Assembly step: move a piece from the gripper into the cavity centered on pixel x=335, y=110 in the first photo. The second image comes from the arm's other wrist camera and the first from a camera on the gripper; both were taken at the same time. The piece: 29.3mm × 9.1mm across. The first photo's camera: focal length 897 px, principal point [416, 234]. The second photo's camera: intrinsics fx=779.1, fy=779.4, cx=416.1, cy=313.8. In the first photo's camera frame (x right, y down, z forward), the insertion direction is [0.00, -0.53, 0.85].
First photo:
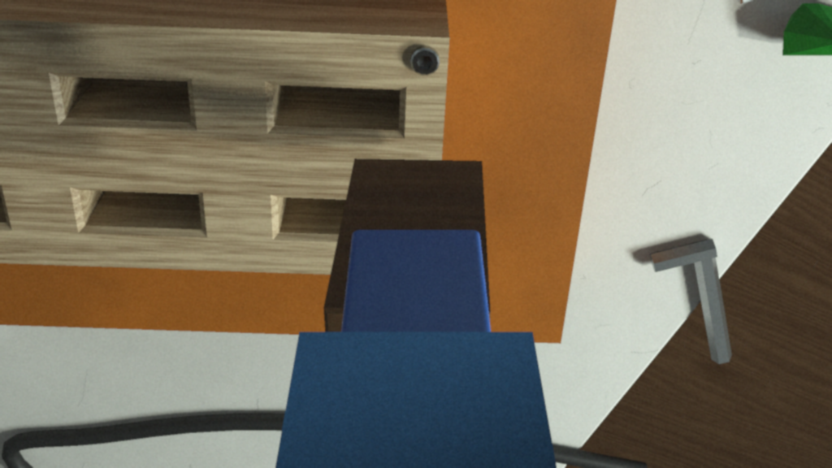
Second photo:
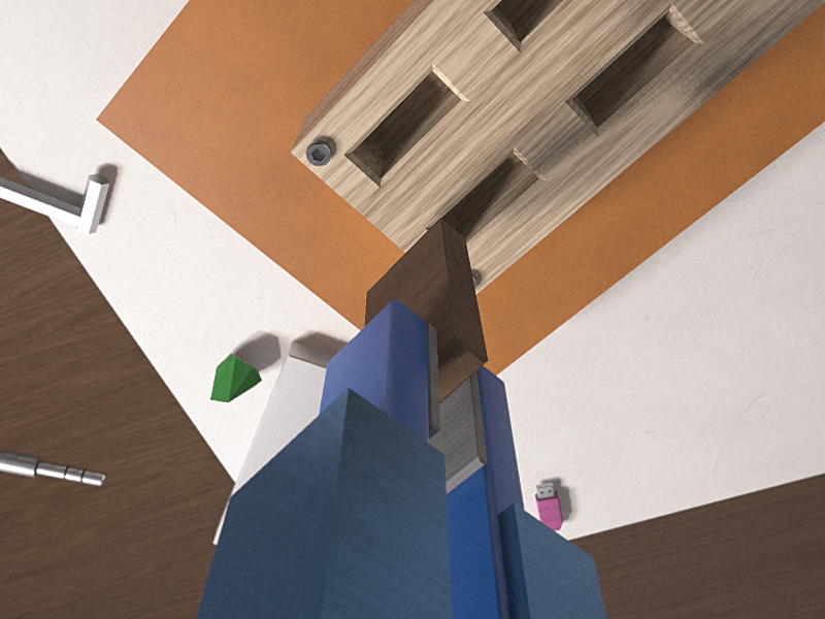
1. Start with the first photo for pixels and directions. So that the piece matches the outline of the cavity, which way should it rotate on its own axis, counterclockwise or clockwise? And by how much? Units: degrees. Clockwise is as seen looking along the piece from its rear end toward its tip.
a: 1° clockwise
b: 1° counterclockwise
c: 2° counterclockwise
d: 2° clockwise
d

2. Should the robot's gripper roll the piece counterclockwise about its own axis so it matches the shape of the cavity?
no

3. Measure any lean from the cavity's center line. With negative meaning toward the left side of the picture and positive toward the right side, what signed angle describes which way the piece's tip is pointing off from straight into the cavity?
+2°

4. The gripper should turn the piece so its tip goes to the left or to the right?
So the tip goes to the left.

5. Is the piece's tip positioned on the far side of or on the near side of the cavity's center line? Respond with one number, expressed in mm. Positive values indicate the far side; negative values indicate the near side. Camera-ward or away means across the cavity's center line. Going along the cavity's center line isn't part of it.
+6.3

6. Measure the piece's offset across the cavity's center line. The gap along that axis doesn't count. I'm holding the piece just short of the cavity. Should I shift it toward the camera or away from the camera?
I should shift it toward the camera.
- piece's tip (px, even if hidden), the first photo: [418, 175]
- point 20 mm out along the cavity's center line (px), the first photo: [329, 147]
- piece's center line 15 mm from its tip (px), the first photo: [415, 208]
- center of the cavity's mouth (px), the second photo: [485, 204]
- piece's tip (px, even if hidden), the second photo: [415, 264]
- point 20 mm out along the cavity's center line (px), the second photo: [491, 236]
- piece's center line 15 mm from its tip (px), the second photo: [416, 291]
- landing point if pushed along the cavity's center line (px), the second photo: [415, 234]
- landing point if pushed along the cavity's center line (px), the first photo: [418, 141]
